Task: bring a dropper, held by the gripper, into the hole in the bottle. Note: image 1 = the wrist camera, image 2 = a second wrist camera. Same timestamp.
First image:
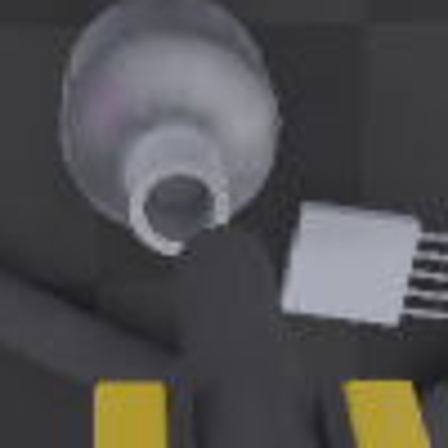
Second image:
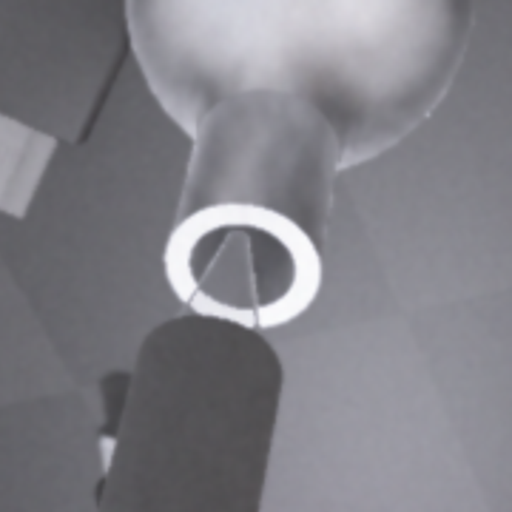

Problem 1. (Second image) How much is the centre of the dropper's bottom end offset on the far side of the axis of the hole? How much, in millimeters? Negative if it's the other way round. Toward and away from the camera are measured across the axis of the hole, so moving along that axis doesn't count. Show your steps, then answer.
The second image: tip at [238, 238], hole at [242, 267]
The first image: tip at [213, 225], hole at [179, 208]
Let g be the gap along the axis, d the offset away from the second image's camera, and s the offset to the right in the second image
s ≈ -0.8 mm
In the second image it looks -2.2 mm out along the axis: 0.64 g + 0.77 d = -2.2
In the first image it looks 2.7 mm out along the axis: 0.31 g - 0.59 d + 0.74 s = 2.7
Solving: g = 2.0 mm, d = -4.5 mm
=> -4.5
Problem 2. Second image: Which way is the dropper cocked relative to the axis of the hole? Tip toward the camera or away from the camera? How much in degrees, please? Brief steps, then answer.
If it were straight, the dropper would be seen about 39° from end-on
It's seen about 39° from end-on
Its back end leans 39 - 39 = 0°
=> 0°
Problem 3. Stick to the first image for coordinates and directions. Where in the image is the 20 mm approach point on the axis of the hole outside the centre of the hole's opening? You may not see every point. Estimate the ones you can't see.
[186, 261]
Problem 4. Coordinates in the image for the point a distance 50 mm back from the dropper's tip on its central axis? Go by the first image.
[242, 388]
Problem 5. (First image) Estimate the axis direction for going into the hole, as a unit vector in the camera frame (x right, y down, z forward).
[0.04, -0.14, 0.99]
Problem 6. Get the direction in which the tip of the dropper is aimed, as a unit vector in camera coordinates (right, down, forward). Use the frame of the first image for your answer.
[0.04, -0.14, 0.99]
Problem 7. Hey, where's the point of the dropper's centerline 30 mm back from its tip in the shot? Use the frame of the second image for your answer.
[182, 496]
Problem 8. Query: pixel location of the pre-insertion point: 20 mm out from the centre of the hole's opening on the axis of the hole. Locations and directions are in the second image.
[207, 429]
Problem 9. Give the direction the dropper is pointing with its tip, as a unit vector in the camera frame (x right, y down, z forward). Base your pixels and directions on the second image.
[0.16, -0.74, 0.66]
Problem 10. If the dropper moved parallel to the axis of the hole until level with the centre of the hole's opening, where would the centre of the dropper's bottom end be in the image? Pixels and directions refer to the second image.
[241, 223]
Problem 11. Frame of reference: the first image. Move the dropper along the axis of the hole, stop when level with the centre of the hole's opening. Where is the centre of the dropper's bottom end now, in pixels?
[212, 220]
